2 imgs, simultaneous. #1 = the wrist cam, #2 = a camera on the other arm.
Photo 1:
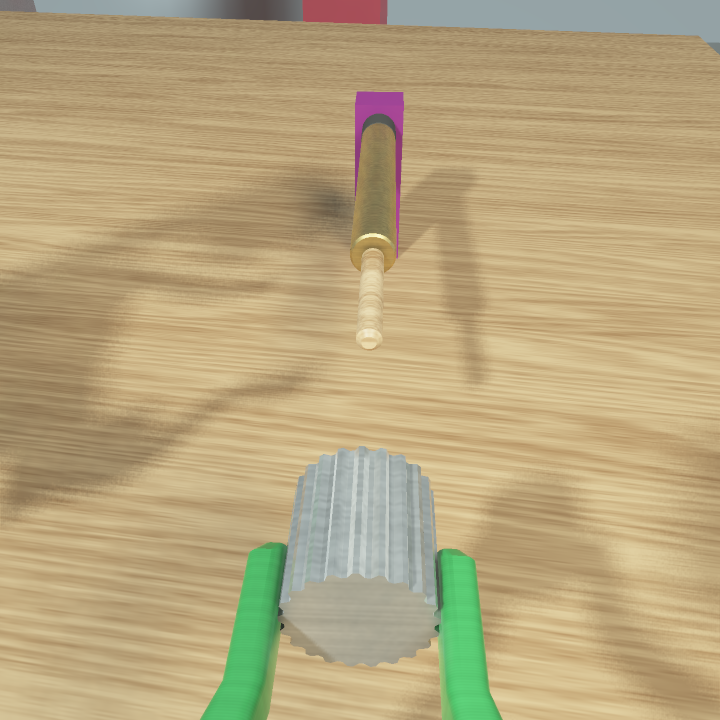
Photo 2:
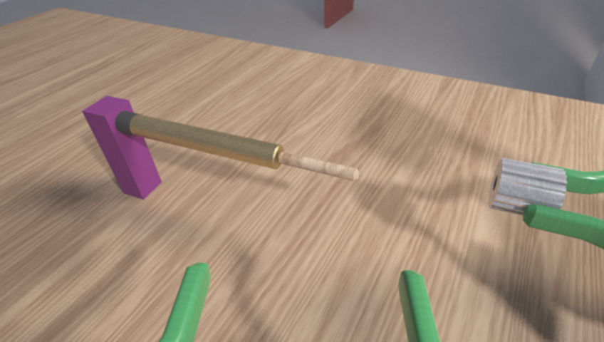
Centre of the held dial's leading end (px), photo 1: (364, 495)
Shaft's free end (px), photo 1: (369, 343)
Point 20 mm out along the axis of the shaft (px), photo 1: (366, 405)
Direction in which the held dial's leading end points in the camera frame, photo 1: [0.04, -0.60, 0.80]
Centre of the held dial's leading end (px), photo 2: (495, 183)
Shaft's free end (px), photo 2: (358, 175)
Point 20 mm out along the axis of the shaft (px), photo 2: (404, 186)
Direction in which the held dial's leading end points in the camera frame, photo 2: [-0.92, -0.21, 0.33]
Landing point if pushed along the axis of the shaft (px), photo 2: (359, 154)
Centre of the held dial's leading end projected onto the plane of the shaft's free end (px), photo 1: (372, 298)

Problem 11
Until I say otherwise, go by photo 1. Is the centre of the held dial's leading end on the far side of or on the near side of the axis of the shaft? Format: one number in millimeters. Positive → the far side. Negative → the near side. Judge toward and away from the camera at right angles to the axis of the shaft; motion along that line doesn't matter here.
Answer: -10.9

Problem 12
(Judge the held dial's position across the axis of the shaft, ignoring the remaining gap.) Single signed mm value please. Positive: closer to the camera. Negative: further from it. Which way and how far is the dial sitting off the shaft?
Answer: 10.9
